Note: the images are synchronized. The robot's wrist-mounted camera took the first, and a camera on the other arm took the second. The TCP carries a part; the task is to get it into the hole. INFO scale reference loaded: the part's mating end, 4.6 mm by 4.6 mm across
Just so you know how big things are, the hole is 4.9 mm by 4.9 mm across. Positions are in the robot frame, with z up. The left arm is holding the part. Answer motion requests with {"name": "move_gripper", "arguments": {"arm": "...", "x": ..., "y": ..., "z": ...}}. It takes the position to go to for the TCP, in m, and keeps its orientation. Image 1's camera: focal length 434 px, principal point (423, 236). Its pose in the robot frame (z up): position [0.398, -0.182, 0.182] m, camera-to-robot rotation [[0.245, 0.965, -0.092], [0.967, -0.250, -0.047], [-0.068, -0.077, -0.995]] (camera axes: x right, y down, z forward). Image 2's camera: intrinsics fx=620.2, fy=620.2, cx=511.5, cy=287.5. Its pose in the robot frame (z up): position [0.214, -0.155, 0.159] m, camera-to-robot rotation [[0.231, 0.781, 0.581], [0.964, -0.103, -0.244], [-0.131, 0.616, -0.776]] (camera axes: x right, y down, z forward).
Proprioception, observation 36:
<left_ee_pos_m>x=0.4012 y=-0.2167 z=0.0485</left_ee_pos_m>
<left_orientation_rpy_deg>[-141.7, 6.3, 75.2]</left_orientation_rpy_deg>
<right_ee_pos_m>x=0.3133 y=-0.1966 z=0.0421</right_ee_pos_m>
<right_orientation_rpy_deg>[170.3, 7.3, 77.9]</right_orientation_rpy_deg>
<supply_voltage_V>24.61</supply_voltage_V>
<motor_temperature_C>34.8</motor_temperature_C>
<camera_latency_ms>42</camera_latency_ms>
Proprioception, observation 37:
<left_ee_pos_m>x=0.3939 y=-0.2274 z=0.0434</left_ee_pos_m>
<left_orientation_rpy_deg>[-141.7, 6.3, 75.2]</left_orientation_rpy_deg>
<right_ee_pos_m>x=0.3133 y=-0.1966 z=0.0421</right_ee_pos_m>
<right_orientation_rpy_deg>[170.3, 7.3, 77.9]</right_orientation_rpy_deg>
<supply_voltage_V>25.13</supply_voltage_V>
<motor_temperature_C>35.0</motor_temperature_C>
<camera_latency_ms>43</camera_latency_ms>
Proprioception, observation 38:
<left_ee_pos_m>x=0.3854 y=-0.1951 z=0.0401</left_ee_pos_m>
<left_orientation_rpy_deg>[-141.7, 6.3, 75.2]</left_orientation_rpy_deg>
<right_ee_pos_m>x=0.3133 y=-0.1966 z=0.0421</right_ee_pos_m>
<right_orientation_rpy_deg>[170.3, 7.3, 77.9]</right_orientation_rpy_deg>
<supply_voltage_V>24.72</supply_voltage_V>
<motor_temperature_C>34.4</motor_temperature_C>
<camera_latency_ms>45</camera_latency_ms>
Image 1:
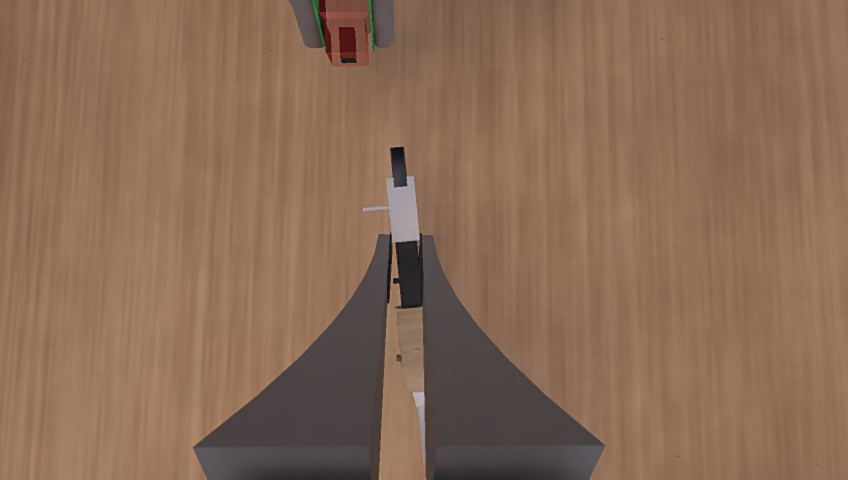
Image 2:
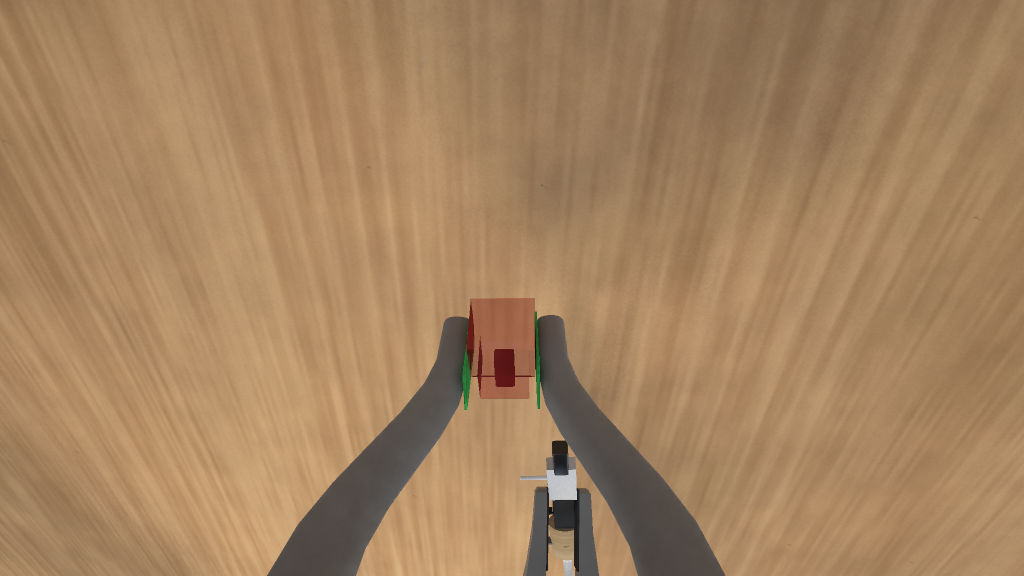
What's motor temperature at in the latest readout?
34.4 C

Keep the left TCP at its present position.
{"name": "move_gripper", "arguments": {"arm": "left", "x": 0.3854, "y": -0.1951, "z": 0.0401}}
